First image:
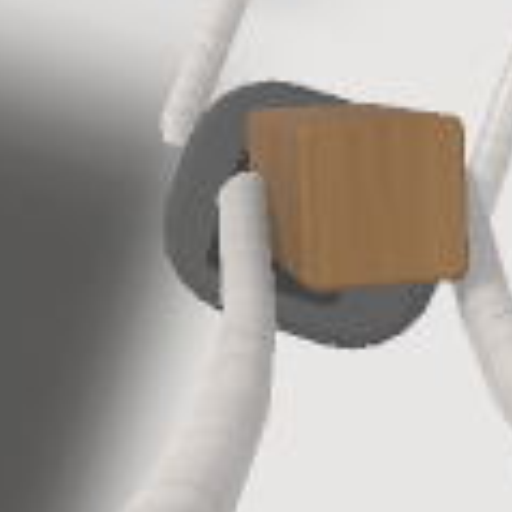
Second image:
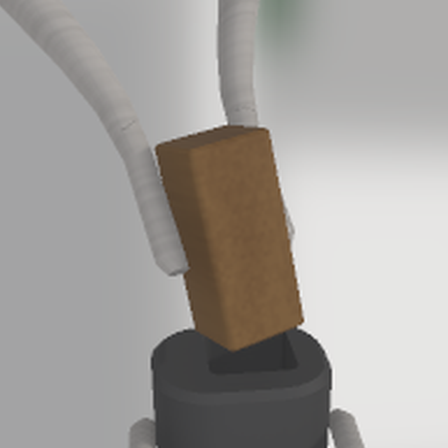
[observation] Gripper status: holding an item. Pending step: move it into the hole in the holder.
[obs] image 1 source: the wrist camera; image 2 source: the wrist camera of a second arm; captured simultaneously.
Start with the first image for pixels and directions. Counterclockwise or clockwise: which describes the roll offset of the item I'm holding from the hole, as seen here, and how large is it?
Counterclockwise, 22°.
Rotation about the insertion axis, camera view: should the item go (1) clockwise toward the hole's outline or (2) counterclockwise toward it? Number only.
1
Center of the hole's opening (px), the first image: [292, 222]
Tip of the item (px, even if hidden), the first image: [316, 174]
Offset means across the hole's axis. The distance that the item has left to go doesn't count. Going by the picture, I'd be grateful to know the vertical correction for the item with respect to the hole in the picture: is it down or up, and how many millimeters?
Down, 4 mm
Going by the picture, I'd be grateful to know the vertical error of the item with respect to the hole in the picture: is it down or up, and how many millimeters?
Up, 4 mm
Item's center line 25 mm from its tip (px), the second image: [215, 163]
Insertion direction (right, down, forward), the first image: [-0.02, 0.25, 0.97]
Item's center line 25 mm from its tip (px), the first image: [374, 199]
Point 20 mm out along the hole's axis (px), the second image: [249, 229]
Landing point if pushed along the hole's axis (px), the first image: [313, 179]
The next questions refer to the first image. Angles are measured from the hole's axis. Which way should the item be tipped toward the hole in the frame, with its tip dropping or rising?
dropping
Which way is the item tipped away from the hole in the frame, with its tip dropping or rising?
rising
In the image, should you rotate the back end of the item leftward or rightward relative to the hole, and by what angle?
Leftward, 7°
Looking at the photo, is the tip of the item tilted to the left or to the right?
To the left.
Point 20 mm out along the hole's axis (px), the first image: [300, 209]
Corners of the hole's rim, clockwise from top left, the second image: [202, 333], [284, 328], [300, 369], [210, 375]
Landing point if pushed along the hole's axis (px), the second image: [249, 365]
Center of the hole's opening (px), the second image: [249, 350]
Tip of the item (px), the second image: [249, 327]
